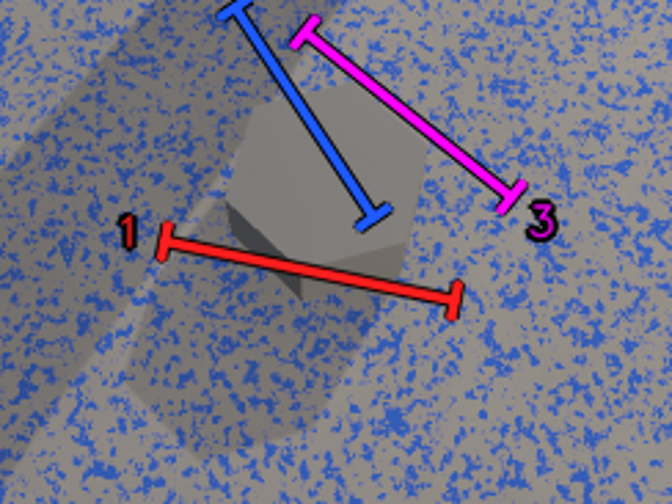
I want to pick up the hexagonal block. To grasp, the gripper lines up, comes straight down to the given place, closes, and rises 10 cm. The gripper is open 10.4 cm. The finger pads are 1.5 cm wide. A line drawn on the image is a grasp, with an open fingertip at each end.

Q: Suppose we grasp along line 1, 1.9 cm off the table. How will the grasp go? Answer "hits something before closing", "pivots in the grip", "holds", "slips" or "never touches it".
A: slips
